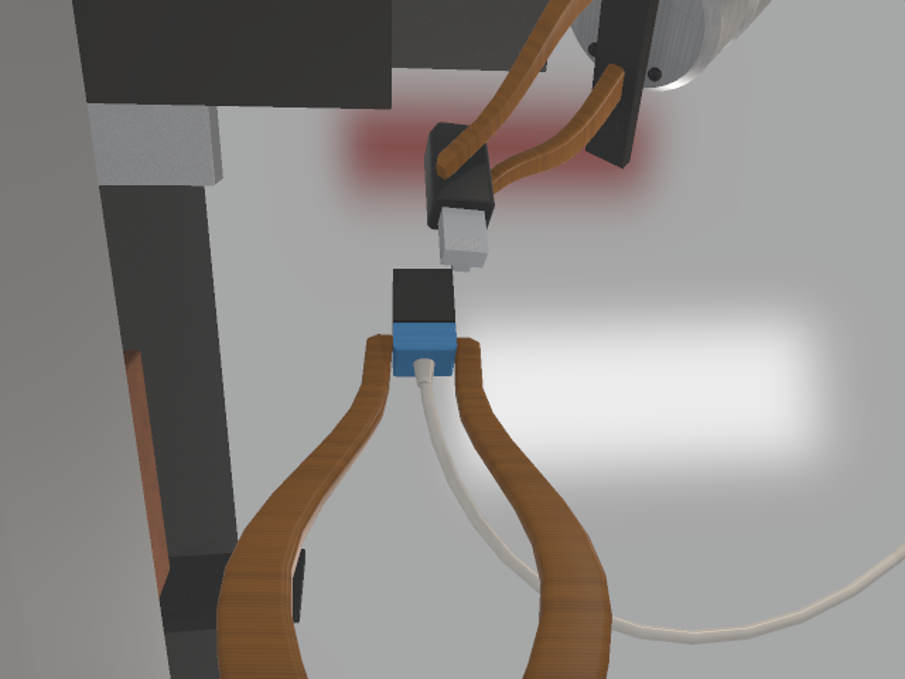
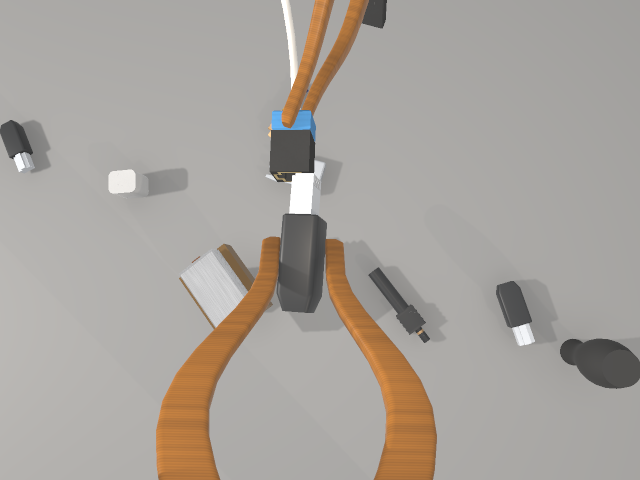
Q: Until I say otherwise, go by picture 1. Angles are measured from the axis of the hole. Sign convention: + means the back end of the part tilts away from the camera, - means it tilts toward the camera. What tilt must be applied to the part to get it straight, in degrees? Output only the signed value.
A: -2
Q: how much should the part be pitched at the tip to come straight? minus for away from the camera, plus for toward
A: -2°
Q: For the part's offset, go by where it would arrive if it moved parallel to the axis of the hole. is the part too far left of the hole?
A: no
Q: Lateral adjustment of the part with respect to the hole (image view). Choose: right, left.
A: Left
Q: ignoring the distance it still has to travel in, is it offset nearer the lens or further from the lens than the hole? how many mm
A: nearer the lens, 6.8 mm
